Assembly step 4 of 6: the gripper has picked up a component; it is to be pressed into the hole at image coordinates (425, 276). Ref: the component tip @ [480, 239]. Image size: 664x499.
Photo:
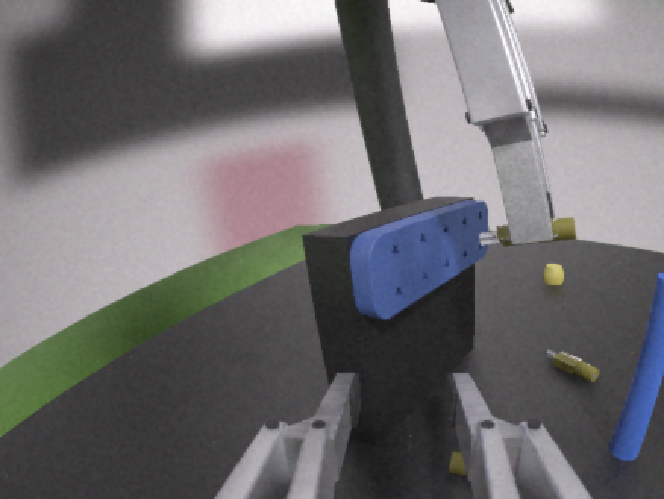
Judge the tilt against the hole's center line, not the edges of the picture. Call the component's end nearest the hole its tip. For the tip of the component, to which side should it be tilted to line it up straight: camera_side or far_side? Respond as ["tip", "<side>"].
["tip", "far_side"]
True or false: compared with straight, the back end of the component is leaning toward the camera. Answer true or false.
false
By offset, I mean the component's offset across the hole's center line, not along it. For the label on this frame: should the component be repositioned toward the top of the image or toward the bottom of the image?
Bottom
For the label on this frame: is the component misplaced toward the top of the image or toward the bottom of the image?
Top
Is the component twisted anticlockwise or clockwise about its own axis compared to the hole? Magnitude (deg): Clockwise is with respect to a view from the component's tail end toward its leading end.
Unclear from this view: somewhere between 57° clockwise and 2° anticlockwise. A closer look or another angle would help.
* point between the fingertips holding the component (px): [536, 237]
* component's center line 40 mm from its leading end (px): [571, 228]
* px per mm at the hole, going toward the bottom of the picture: 2.1
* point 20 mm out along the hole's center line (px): [462, 282]
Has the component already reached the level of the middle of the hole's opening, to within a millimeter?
no
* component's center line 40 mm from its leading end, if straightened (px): [571, 251]
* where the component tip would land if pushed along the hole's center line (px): [426, 234]
